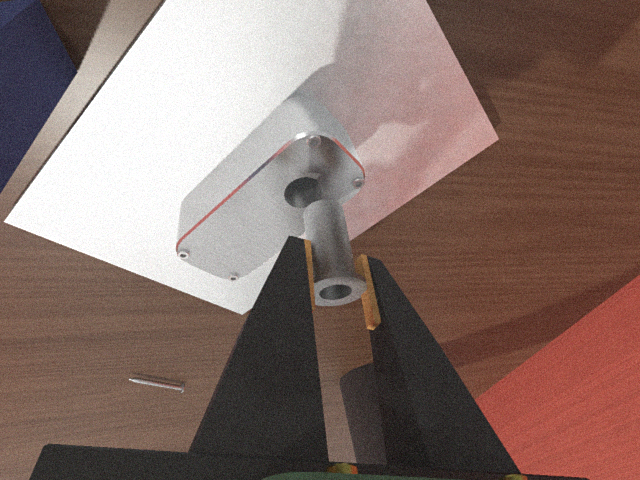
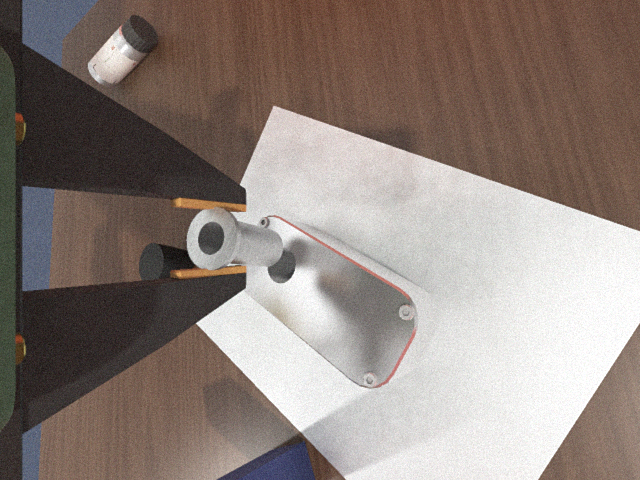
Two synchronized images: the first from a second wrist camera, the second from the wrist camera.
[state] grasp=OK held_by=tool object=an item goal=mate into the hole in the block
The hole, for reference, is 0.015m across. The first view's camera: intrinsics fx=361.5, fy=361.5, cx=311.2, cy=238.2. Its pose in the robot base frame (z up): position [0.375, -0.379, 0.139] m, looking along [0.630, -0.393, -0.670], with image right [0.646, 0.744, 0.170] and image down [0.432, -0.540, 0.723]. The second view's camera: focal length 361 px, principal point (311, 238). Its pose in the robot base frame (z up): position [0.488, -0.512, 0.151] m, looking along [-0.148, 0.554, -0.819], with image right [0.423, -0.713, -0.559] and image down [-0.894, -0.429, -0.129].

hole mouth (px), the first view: (303, 193)
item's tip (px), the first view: (323, 213)
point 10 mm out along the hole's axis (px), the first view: (308, 211)
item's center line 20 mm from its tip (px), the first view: (330, 259)
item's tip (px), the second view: (266, 247)
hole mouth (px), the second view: (281, 265)
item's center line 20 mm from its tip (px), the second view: (235, 242)
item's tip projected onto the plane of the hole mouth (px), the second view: (282, 250)
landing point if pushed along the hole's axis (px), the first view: (318, 196)

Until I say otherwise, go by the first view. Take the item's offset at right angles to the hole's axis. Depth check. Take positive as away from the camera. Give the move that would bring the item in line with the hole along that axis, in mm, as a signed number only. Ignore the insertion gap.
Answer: -3.4

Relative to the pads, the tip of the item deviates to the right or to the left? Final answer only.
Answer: left

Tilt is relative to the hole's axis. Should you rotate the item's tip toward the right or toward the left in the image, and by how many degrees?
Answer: Toward the left, 5.4°

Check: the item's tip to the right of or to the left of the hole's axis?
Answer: right

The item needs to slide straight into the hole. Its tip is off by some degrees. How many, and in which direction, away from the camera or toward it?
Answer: 6.7 degrees, toward the camera.

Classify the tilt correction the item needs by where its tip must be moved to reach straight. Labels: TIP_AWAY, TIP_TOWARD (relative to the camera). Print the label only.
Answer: TIP_AWAY

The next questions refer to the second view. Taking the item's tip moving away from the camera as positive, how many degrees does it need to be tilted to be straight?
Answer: -8.6°
